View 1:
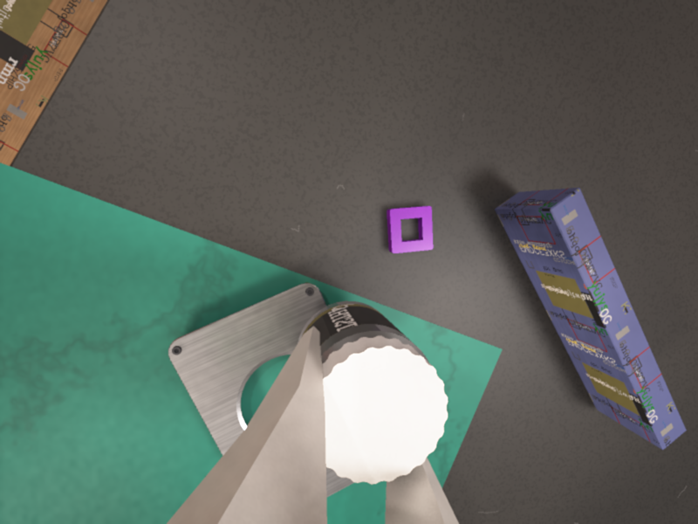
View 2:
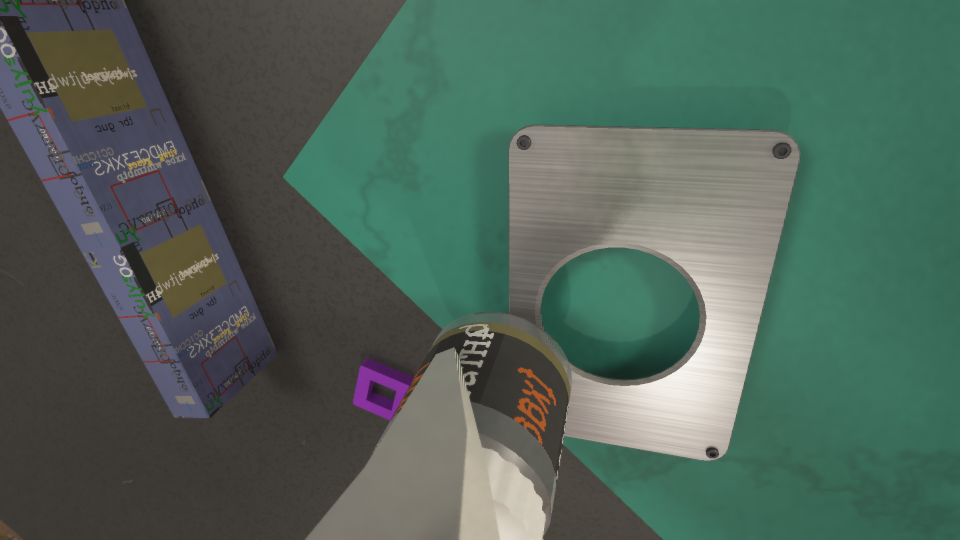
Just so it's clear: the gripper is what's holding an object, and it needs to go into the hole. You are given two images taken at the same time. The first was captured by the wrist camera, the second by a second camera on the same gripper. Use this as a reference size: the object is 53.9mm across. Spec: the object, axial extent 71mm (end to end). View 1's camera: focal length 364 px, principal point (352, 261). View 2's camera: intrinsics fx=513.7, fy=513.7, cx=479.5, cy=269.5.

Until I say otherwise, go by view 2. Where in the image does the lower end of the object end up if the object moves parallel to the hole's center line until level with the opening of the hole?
(508, 350)

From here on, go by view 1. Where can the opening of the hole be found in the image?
(291, 401)

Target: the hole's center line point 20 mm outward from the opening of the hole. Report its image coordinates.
(293, 420)

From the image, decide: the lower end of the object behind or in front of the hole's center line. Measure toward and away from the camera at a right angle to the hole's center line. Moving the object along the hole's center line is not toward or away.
In front

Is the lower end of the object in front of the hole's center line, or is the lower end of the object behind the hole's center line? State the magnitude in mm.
25.2 mm in front

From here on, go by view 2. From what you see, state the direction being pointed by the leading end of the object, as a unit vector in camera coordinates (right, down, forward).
[0.25, -0.47, 0.84]

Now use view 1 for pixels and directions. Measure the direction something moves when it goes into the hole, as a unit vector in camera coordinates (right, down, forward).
[-0.22, -0.14, 0.97]

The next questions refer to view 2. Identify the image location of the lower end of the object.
(500, 368)

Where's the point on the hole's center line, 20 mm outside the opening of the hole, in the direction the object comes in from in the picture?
(613, 350)

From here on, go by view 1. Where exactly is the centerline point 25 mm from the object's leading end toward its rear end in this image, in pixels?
(355, 366)

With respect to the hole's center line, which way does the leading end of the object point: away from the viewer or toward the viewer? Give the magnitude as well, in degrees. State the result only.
2.2° away

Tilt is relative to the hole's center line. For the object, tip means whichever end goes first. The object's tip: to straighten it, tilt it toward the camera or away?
Toward, by 2.2°.

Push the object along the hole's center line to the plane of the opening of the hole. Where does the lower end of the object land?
(342, 340)

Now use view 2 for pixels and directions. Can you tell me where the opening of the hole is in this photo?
(616, 319)

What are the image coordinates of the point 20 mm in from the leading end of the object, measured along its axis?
(488, 405)

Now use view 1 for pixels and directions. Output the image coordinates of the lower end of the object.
(346, 348)

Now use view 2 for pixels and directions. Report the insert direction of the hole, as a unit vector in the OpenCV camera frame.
[0.27, -0.43, 0.86]
